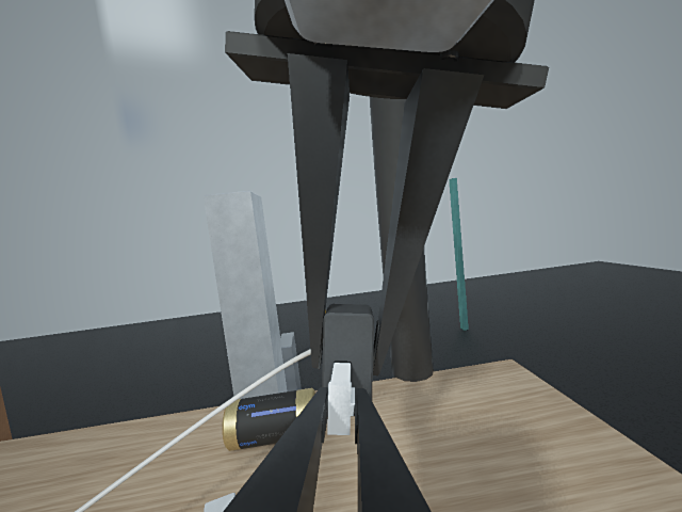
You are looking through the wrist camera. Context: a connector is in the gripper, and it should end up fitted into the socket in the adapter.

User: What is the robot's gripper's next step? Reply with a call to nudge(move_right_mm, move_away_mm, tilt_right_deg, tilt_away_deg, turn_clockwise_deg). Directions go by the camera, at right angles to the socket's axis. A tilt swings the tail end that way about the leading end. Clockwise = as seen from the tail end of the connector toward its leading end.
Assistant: nudge(0.0, 0.0, 0, 0, 0)
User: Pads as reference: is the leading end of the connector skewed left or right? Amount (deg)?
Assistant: 0 degrees
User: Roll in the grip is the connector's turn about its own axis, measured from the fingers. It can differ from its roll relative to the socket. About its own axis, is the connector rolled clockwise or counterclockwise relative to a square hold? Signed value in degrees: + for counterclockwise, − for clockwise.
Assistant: 0
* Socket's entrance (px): x=342, y=379
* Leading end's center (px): x=342, y=380
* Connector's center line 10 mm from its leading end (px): x=340, y=395
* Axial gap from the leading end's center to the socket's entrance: 1 mm
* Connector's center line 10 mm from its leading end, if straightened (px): x=340, y=395
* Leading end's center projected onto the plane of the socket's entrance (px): x=342, y=379
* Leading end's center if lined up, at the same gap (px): x=342, y=380
